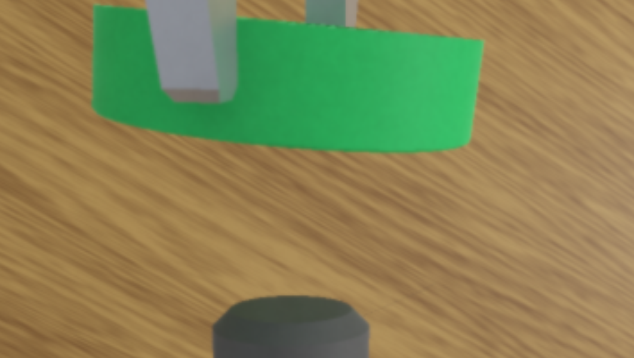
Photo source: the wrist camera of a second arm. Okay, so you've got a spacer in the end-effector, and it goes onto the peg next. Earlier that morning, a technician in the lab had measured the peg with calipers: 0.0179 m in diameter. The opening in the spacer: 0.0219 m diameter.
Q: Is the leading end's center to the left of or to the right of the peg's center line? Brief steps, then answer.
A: Leading end at (282, 122), peg at (290, 308)
Gap along the axis ≈ 20.6 mm
Pushed straight on, it lands at (284, 312)
Its miss has a component of 6.4 px to the left
Scale that way ≈ 8.94 px/mm
Offset = 6.4 / 8.94 = 0.7 mm
So: left
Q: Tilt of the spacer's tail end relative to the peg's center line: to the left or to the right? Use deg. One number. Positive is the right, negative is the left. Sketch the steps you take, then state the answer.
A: Leading end at (282, 122)
10 mm back along its center line: (290, 24)
If it were straight, that would be at (281, 24)
The difference has a component of 8.8 px to the right
At about 9.71 px/mm, that's 8.8 / 9.71 = 0.9 mm
Its tail end leans asin(0.9 / 10) = 5° that way, so its leading end points to the left
So: 5
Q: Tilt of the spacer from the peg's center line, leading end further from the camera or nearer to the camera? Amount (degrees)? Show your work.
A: If it were straight, the spacer would be seen about 88° from end-on
It's seen about 84° from end-on
Its tail end leans 88 - 84 = 4° nearer to the camera, so its leading end points further from the camera
So: 4 deg further
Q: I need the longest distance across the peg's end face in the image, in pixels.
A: 122
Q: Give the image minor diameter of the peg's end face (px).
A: 28
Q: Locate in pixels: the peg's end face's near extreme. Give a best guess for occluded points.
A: (291, 323)
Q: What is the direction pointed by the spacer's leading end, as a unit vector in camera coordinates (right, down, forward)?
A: [-0.09, 0.95, 0.30]
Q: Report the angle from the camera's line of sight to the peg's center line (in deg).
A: 77
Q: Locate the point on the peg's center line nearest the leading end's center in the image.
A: (289, 122)
